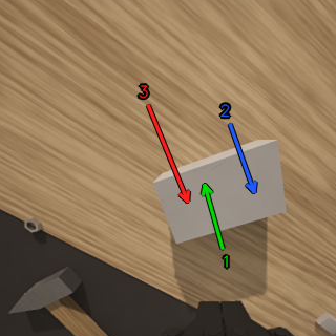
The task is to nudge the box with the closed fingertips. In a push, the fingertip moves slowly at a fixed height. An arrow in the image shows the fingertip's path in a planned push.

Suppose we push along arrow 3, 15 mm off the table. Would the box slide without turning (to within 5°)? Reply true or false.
false
